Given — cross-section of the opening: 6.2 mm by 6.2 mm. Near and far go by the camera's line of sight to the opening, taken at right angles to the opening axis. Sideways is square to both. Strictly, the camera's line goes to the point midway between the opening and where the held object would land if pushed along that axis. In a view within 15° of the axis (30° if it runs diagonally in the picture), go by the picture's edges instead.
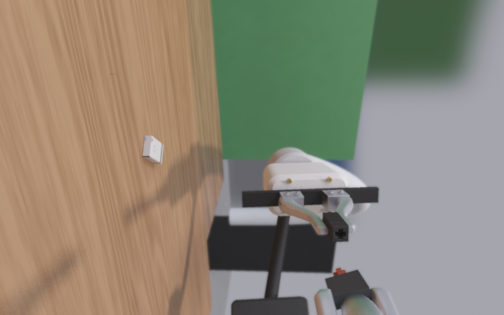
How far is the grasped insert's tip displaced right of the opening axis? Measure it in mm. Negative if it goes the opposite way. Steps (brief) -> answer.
Tip at (339, 273), opening at (340, 234)
Gap along the axis ≈ 36.9 mm
Pushed straight in, it lands at (320, 236)
Its miss has a component of 18.7 px left
Scale that way ≈ 1.76 px/mm
Offset = 18.7 / 1.76 = 10.6 mm
=> -10.6

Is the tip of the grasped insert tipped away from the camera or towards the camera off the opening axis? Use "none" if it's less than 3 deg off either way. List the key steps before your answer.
If it were straight, the grasped insert would be seen about 35° from end-on
It's seen about 36° from end-on
Its back end leans 36 - 35 = 1° away from the camera, so its tip points towards the camera
=> none

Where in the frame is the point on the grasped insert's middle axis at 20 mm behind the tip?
(355, 304)

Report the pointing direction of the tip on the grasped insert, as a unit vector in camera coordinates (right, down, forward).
[0.00, -0.17, 0.99]

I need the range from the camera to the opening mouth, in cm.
17.2 cm

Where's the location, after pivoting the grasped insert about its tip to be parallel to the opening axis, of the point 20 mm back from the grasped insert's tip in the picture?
(355, 303)
